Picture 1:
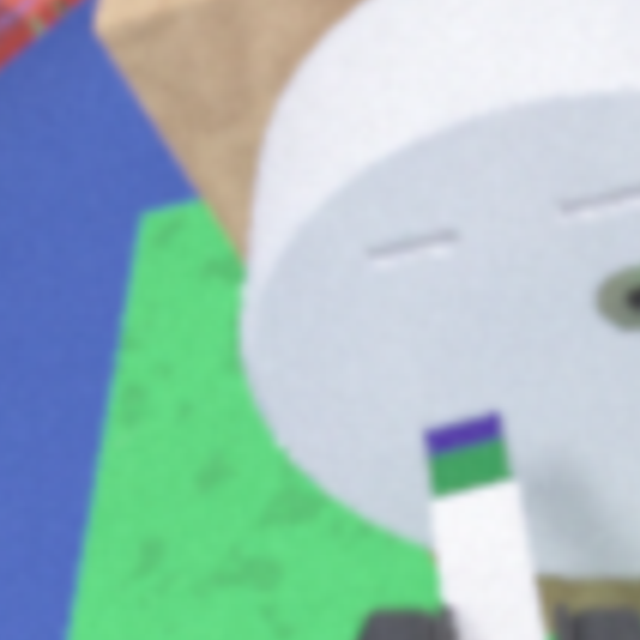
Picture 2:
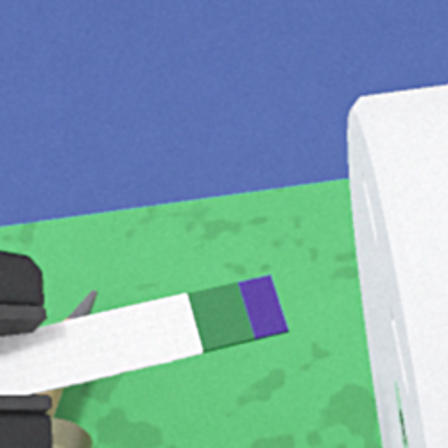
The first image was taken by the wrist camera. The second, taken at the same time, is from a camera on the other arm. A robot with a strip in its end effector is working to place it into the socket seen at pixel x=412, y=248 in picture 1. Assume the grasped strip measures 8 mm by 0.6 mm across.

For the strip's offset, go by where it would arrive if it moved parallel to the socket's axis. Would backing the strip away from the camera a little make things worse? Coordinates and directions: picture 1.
Yes
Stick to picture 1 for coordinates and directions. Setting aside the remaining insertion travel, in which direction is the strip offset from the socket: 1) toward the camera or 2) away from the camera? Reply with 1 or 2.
2
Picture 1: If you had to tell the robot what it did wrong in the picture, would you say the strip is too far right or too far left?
I'd say it's too far right.
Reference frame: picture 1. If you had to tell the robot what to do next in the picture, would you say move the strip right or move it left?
I'd say move it left.
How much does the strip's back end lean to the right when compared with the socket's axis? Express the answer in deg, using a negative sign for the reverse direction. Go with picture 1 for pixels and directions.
7
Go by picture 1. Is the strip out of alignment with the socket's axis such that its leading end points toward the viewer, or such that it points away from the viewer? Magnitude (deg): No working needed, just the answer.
8° away
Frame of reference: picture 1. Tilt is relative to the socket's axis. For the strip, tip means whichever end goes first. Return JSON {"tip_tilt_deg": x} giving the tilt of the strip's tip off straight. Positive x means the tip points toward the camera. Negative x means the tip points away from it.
{"tip_tilt_deg": -8}
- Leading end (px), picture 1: (462, 421)
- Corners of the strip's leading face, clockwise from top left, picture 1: (422, 429), (500, 409), (501, 413), (423, 434)
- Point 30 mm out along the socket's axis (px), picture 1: (402, 498)
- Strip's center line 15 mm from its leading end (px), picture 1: (479, 532)
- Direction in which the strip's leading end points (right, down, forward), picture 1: [-0.13, -0.73, 0.67]
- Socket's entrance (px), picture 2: (369, 208)
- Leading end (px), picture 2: (279, 302)
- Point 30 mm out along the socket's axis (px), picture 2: (92, 249)
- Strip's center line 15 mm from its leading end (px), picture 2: (149, 333)
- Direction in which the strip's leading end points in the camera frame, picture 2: [0.93, -0.19, 0.31]
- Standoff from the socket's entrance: 11.2 mm
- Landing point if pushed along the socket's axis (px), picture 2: (375, 287)
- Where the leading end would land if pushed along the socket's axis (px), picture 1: (463, 335)
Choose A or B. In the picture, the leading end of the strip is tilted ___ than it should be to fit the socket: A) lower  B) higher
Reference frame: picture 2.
B
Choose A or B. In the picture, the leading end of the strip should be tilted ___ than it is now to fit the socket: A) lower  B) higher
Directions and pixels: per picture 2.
A
